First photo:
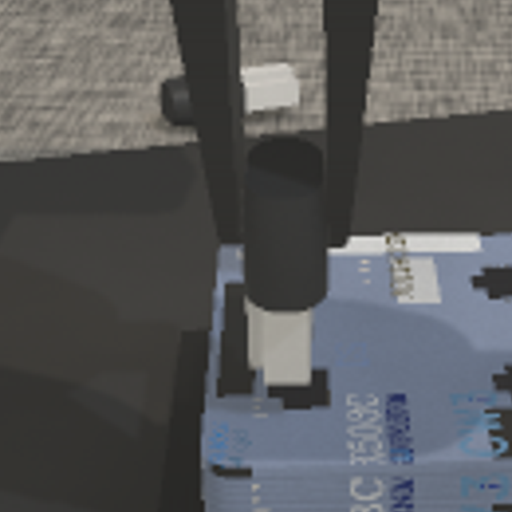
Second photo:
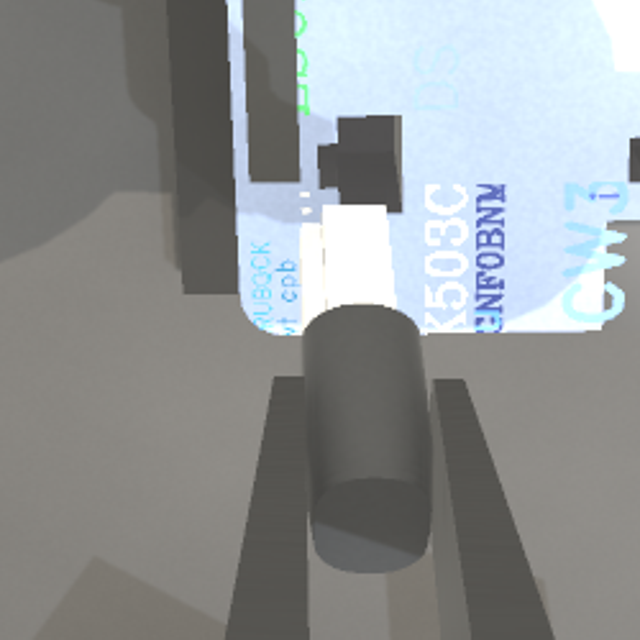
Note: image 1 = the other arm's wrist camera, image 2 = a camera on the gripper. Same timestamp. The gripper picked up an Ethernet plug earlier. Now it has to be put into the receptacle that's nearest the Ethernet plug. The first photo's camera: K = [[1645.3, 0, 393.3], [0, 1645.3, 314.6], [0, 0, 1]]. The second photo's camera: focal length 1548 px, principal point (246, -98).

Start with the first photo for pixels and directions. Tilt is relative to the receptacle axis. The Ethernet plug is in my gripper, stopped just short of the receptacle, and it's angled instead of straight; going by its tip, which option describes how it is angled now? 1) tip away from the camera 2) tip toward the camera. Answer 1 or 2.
1

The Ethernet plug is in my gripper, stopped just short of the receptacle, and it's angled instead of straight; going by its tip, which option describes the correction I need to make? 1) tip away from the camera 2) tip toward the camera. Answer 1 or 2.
2

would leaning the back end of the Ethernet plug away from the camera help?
yes

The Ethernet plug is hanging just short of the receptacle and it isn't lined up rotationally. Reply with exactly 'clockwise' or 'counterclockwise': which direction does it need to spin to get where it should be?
counterclockwise

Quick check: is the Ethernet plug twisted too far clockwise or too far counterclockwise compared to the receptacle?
clockwise

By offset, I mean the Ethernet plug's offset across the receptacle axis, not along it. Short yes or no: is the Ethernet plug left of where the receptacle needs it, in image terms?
Yes

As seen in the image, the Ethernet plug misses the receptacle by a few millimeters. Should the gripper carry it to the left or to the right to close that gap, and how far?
To the right, 2.5 mm

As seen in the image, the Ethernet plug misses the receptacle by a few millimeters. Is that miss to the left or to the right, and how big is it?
To the left, 2.5 mm

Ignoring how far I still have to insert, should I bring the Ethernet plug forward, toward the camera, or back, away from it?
I should bring it back.

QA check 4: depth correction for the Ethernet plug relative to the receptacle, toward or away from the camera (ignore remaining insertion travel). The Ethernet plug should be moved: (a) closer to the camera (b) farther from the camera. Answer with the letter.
b
